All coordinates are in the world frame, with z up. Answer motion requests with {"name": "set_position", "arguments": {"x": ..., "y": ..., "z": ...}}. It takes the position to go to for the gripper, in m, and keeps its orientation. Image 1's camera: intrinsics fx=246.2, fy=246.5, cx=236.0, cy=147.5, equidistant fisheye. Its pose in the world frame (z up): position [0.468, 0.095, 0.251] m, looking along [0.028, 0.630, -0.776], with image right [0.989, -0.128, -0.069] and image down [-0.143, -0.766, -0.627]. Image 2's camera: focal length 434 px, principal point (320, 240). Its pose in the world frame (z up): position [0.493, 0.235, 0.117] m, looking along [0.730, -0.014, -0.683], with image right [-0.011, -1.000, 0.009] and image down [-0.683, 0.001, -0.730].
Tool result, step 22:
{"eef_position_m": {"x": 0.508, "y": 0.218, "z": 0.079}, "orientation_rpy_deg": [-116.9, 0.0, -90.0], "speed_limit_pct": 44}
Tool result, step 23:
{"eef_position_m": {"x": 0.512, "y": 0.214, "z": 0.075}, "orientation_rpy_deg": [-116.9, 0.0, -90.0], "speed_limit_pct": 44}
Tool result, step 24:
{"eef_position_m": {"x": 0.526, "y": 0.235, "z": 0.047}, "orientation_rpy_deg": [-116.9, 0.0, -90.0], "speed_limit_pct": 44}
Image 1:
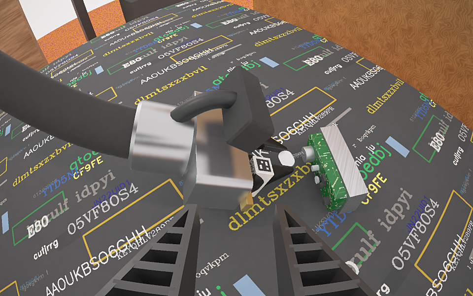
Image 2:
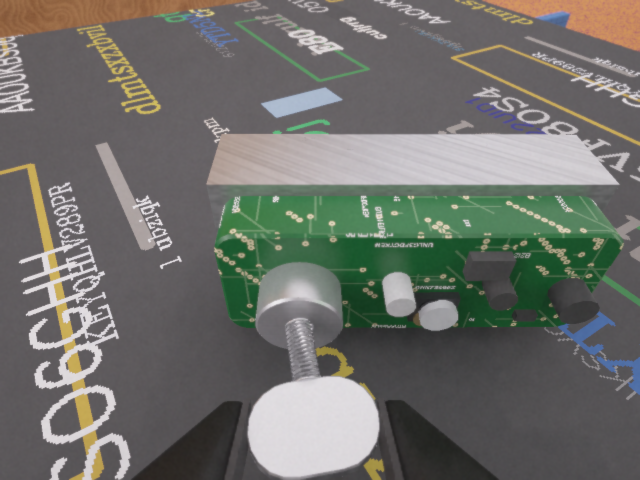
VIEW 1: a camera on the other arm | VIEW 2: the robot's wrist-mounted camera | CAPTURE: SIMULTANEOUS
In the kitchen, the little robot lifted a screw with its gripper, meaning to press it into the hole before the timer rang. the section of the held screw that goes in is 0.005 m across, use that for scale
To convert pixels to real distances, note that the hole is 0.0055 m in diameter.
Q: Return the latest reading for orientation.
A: [-116.9, 0.0, -90.0]
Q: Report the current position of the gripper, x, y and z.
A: {"x": 0.526, "y": 0.235, "z": 0.047}
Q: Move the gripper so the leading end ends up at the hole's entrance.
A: {"name": "set_position", "arguments": {"x": 0.528, "y": 0.235, "z": 0.044}}
